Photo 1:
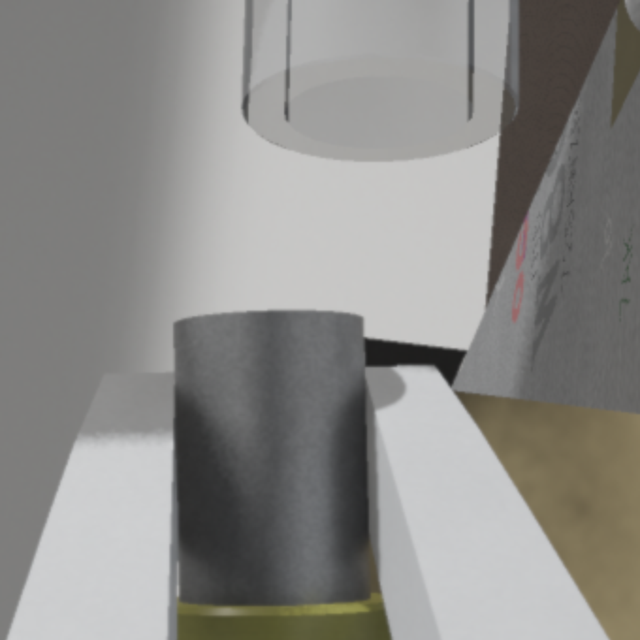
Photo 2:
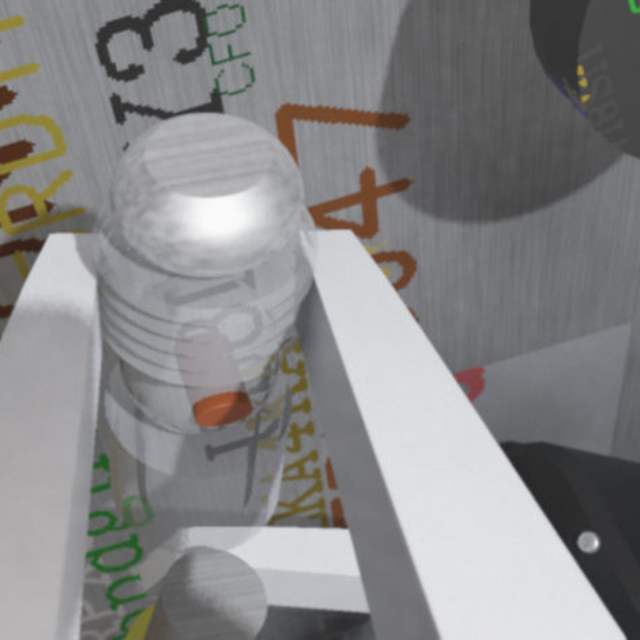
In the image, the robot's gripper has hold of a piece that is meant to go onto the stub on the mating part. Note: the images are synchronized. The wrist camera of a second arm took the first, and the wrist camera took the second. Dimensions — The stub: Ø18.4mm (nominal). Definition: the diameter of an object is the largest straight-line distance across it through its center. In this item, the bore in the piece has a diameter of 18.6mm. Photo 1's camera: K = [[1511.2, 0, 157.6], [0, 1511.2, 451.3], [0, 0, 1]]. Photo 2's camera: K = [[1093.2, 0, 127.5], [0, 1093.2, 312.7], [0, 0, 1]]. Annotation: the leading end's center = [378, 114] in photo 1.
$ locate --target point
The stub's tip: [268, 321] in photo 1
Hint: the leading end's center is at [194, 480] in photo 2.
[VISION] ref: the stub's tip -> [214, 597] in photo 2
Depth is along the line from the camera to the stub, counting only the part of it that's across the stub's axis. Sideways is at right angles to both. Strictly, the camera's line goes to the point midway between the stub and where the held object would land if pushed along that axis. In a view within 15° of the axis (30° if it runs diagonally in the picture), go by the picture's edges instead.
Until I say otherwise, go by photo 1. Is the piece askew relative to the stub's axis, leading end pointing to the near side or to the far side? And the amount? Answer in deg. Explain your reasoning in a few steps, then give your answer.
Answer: Leading end at [378, 114]
10 mm back along its center line: [379, 20]
If it were straight, that would be at [375, 15]
The difference has a component of 4.4 px to the far side
At about 3.13 px/mm, that's 4.4 / 3.13 = 1.4 mm
Its rear end leans asin(1.4 / 10) = 8° that way, so its leading end points to the near side
Answer: 8° to the near side

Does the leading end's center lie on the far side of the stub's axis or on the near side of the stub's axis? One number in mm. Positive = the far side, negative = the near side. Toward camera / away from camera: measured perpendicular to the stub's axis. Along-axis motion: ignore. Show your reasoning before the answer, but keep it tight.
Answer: Photo 1: leading end at [378, 114], stub at [268, 321]
Photo 2: leading end at [194, 480], stub at [214, 597]
Let g be the gap along the axis, d the offset away from photo 1's camera, and s the offset to the right in photo 1
s ≈ 11.2 mm
In photo 1 it looks 20.2 mm out along the axis: 0.99 g - 0.11 d = 20.2
In photo 2 it looks -10.3 mm across the axis (right is positive): -0.85 d - 0.53 s = -10.3
Solving: g = 21.0 mm, d = 5.1 mm
Answer: 5.1
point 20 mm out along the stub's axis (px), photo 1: [263, 116]
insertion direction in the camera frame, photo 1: [0.02, 1.00, -0.03]
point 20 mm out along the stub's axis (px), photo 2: [237, 543]
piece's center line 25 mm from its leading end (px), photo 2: [198, 388]
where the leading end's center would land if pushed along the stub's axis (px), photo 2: [174, 540]
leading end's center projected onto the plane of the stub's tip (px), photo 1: [383, 323]

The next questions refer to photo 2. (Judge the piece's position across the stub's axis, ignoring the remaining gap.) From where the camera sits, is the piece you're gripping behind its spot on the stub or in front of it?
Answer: Behind

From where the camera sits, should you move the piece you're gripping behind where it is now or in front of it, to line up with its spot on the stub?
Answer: In front
